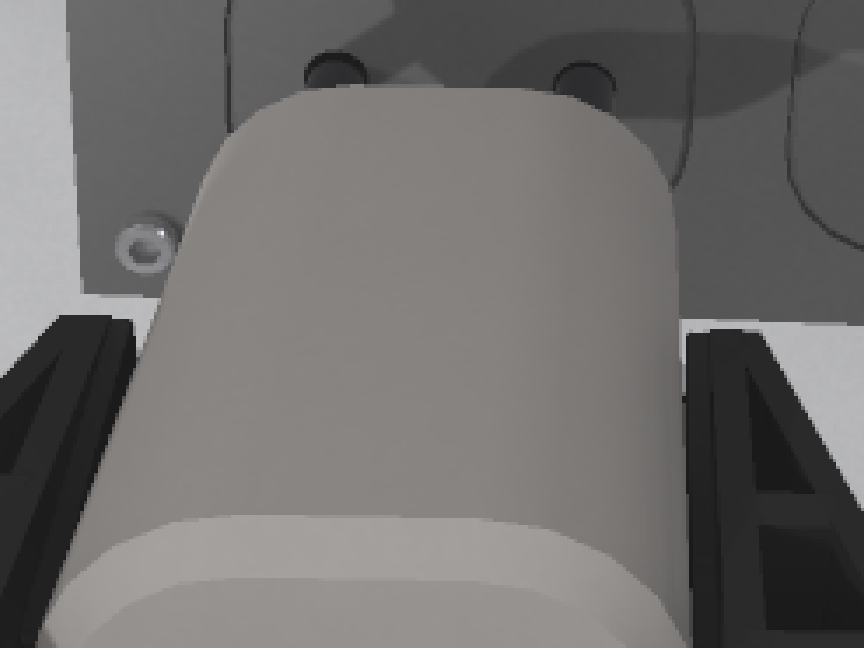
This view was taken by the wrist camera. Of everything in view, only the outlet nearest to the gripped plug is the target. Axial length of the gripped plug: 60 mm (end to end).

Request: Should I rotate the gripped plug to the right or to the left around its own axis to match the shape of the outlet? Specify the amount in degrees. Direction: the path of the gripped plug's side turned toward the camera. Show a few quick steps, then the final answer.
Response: Across its tip, its midline runs from (309, 82) to (611, 88)
Matched to the outlet, that would run from (309, 78) to (611, 91)
So it's rolled about 1° to the left
So: 1° right

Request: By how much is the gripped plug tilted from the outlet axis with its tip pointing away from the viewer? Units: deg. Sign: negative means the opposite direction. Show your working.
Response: If it were straight, the gripped plug would be seen about 34° from end-on
It's seen about 31° from end-on
Its back end leans 34 - 31 = 3° toward the viewer, so its tip points away from the viewer
So: 3

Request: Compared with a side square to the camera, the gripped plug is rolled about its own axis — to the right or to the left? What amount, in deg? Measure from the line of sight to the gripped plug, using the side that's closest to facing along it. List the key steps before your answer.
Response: Across its tip, its midline runs from (309, 82) to (611, 88)
Square to the camera, that would run from (310, 64) to (610, 106)
So it's rolled about 8° to the left
So: 8° left
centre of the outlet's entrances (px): (460, 83)
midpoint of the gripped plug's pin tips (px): (460, 85)
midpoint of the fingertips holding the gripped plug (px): (414, 410)
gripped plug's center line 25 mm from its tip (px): (429, 287)
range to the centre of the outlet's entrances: 15.6 cm

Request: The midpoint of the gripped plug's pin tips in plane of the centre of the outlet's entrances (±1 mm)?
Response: yes
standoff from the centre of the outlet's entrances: 0.2 mm
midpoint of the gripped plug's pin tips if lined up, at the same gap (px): (460, 85)
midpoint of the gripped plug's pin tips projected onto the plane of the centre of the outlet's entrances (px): (461, 83)
